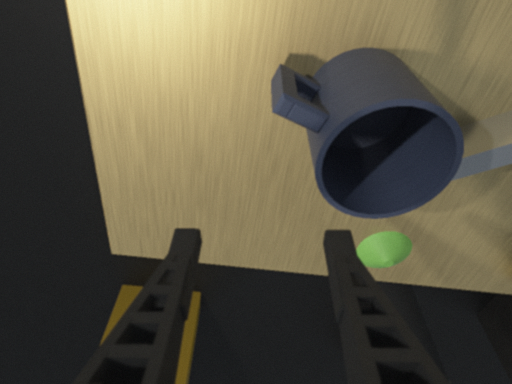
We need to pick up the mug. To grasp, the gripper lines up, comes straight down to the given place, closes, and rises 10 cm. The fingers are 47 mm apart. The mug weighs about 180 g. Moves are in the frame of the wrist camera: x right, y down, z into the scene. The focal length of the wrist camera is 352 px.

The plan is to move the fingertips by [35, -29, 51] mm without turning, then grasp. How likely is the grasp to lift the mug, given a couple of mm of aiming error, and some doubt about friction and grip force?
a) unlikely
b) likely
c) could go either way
c

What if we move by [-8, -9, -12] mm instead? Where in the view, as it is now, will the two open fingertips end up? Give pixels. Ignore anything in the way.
[174, 214] and [307, 215]

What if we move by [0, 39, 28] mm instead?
[210, 311] and [312, 312]

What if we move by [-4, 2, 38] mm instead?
[205, 230] and [300, 231]

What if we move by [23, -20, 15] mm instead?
[260, 184] and [371, 184]

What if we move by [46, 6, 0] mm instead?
[320, 250] and [442, 251]

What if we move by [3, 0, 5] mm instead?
[210, 234] and [328, 235]

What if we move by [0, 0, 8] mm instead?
[204, 233] and [319, 234]
